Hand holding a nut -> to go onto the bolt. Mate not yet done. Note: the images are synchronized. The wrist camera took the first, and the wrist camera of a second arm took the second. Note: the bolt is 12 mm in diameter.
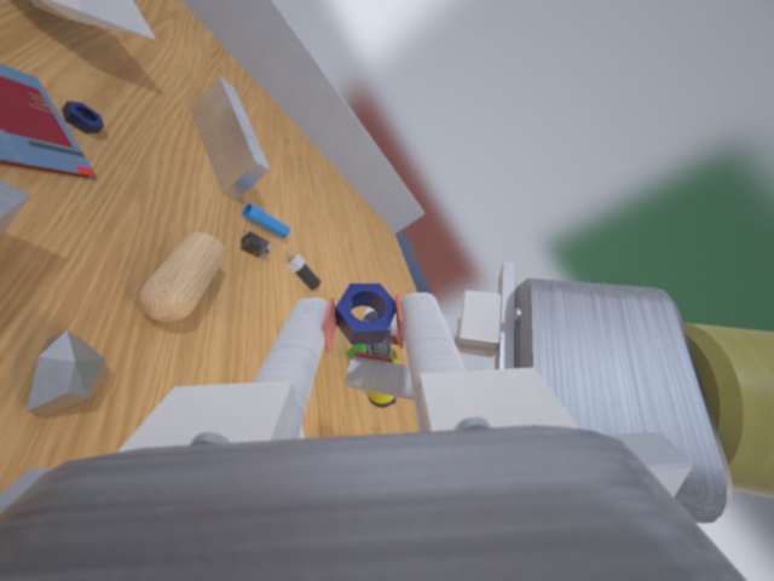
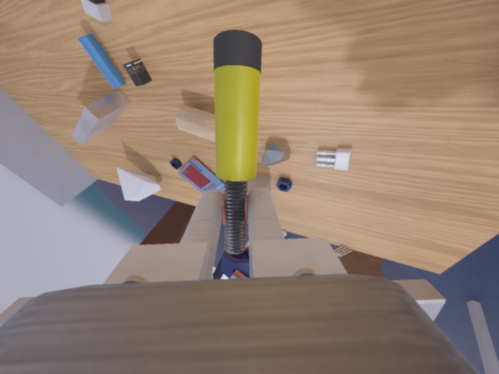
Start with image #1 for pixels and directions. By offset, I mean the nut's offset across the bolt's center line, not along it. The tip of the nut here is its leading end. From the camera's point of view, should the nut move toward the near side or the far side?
Toward the far side.

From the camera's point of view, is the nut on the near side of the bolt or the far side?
The near side.

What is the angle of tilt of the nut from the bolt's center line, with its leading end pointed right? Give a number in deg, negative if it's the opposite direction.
-12.0

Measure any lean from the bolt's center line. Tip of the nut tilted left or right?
Left

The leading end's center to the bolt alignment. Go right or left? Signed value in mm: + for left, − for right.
-4.5

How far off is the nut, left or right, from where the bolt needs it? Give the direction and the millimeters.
4.5 mm left
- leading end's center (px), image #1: [364, 320]
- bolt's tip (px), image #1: [376, 322]
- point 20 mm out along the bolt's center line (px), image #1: [373, 293]
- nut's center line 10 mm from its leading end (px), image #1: [367, 306]
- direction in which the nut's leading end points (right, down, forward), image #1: [-0.19, 0.58, 0.79]
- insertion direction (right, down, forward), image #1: [0.01, 0.57, 0.82]
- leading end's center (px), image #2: [241, 254]
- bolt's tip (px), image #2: [235, 248]
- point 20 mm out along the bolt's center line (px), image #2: [234, 278]
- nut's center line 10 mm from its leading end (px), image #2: [240, 271]
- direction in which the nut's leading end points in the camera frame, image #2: [0.10, -0.99, -0.07]
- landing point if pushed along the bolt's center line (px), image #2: [241, 244]
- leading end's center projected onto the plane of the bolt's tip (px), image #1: [365, 328]

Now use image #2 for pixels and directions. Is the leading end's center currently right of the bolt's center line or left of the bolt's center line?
right

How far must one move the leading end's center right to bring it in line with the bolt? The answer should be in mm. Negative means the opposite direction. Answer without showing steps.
-3.6
